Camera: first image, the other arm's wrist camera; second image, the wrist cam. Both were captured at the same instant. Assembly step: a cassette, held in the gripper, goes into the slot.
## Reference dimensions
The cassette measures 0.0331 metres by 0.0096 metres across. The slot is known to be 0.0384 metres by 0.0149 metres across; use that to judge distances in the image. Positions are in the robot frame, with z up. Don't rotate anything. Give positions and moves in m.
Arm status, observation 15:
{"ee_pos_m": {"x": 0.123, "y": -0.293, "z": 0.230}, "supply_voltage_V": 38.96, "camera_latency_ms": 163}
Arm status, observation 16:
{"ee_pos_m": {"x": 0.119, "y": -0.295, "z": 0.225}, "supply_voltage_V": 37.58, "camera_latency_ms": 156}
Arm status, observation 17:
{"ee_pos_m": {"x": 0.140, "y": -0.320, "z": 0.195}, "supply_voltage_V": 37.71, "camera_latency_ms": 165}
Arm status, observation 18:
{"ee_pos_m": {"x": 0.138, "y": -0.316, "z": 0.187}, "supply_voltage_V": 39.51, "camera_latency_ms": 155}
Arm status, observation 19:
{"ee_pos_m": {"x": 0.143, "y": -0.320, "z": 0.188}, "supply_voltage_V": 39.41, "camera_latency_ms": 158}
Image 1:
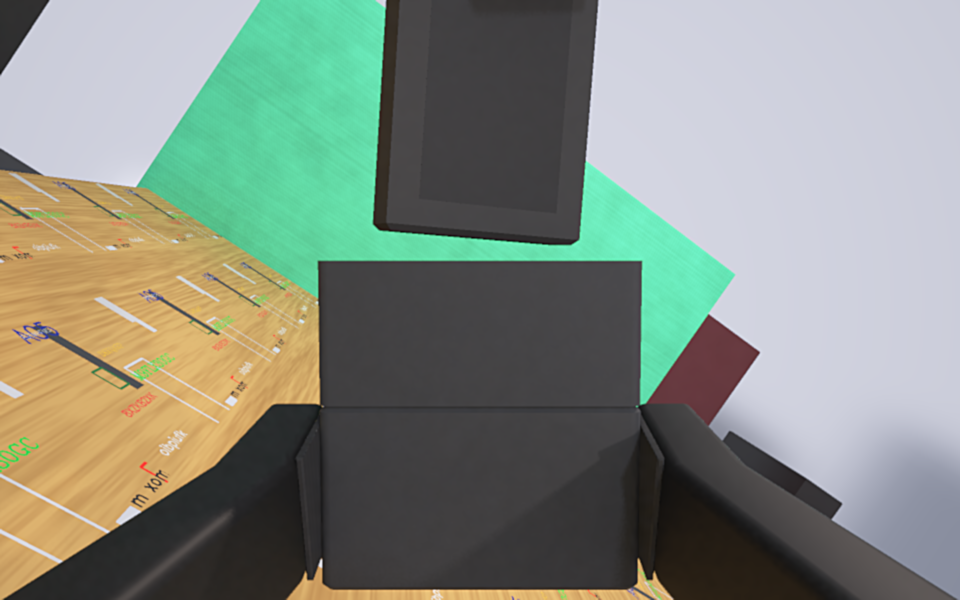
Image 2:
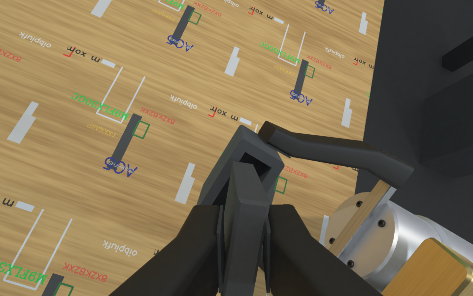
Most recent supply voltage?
39.41 V
